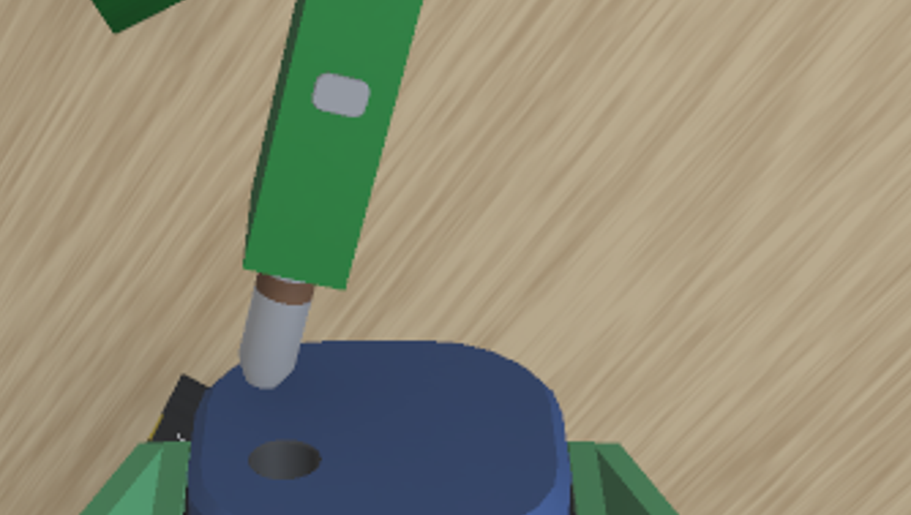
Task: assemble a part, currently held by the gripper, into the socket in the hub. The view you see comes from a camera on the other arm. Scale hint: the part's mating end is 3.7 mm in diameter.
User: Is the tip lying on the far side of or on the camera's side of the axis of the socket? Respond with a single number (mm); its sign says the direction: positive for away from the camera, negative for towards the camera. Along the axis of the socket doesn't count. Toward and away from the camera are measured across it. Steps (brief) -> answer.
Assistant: Tip at (261, 379), socket at (284, 459)
Gap along the axis ≈ 0.4 mm
Pushed straight in, it lands at (261, 384)
Its miss has a component of 76.0 px away from the camera
Scale that way ≈ 8.52 px/mm
Offset = 76.0 / 8.52 = 8.9 mm
Answer: 8.9
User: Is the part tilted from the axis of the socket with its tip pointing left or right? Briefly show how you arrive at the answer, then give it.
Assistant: Tip at (261, 379)
20 mm back along its center line: (333, 93)
If it were straight, that would be at (250, 86)
The difference has a component of 82.2 px right
At about 17.06 px/mm, that's 82.2 / 17.06 = 4.8 mm
Its tail end leans asin(4.8 / 20) = 14° that way, so its tip points left
Answer: Left
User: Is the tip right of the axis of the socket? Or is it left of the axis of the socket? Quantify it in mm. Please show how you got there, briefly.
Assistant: Tip at (261, 379), socket at (284, 459)
Gap along the axis ≈ 0.4 mm
Pushed straight in, it lands at (261, 384)
Its miss has a component of 20.3 px left
Scale that way ≈ 16.06 px/mm
Offset = 20.3 / 16.06 = 1.3 mm
Answer: 1.3 mm left
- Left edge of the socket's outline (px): (250, 460)
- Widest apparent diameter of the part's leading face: 34 px
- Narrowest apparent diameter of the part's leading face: 17 px
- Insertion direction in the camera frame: [0.00, 0.82, 0.57]
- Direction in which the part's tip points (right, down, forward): [-0.24, 0.80, 0.54]
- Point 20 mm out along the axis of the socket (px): (275, 156)
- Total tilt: 14 degrees
